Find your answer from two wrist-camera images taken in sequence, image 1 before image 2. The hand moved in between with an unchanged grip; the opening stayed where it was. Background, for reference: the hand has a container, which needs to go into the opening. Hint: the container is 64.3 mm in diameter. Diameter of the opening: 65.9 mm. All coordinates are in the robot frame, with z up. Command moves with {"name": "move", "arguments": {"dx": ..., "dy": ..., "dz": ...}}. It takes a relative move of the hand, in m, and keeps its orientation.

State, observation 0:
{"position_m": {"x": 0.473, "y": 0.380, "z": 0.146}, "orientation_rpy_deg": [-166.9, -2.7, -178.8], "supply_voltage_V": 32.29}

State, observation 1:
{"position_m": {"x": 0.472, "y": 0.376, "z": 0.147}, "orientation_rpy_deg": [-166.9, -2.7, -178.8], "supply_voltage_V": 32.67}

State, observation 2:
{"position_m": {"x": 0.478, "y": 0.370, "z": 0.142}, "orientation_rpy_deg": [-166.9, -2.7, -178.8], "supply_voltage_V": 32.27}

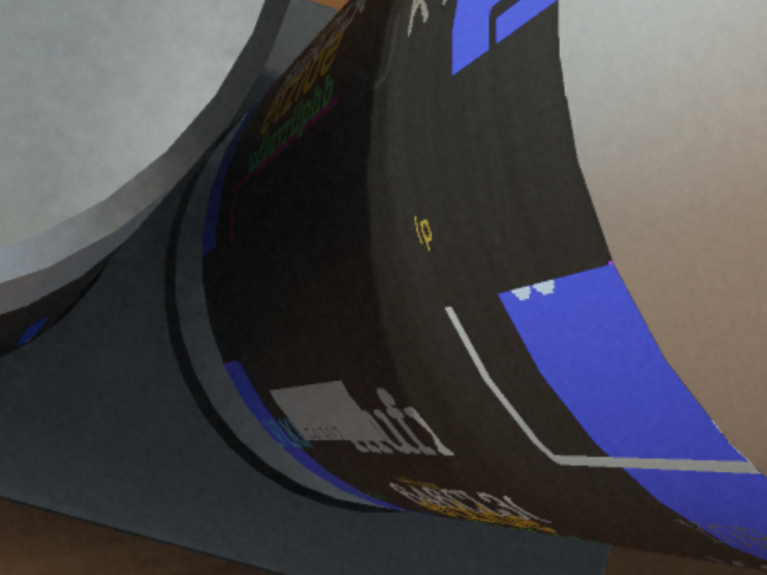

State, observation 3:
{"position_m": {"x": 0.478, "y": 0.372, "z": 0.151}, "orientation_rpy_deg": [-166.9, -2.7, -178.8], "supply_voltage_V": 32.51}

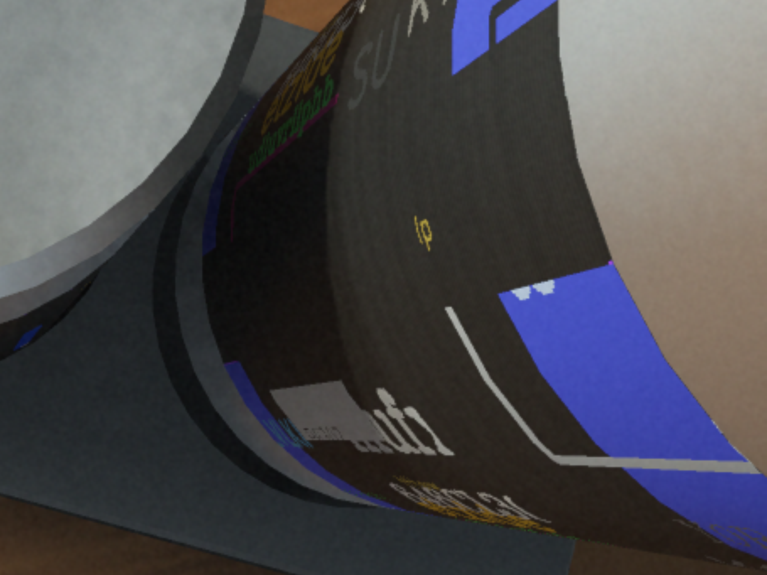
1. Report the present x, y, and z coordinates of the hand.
{"x": 0.478, "y": 0.372, "z": 0.151}
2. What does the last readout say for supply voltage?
32.51 V
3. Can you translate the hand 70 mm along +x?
{"name": "move", "arguments": {"dx": 0.070, "dy": 0.000, "dz": 0.000}}
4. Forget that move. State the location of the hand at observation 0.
{"x": 0.473, "y": 0.380, "z": 0.146}
